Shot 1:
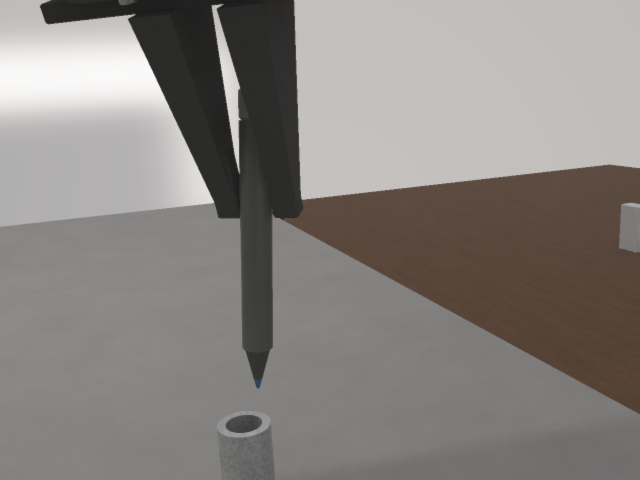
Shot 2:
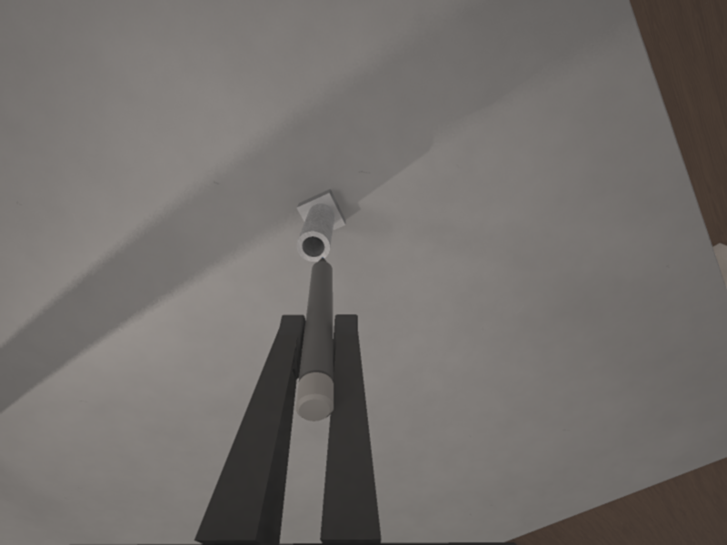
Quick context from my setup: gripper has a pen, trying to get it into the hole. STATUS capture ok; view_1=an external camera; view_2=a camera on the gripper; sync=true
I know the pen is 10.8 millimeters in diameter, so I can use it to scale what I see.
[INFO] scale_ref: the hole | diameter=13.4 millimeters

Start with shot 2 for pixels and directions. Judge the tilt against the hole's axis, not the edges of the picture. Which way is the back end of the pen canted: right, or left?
It's canted right.
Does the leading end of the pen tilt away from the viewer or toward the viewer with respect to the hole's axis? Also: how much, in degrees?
Away, 1.8°
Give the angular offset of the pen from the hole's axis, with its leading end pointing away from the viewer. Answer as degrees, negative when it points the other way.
1.8
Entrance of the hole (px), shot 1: (243, 423)
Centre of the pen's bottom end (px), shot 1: (258, 388)
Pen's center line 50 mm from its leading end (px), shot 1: (256, 252)
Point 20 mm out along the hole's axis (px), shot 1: (239, 372)
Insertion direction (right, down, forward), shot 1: [0.05, 0.97, 0.23]
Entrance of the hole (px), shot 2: (313, 246)
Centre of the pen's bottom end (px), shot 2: (322, 257)
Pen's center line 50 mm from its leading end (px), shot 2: (320, 306)
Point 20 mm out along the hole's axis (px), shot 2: (309, 261)
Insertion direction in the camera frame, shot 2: [-0.02, -0.47, 0.88]
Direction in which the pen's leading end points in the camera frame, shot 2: [-0.08, -0.45, 0.89]
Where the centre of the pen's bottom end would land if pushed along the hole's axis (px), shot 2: (324, 246)
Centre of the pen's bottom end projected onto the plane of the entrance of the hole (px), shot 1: (261, 425)
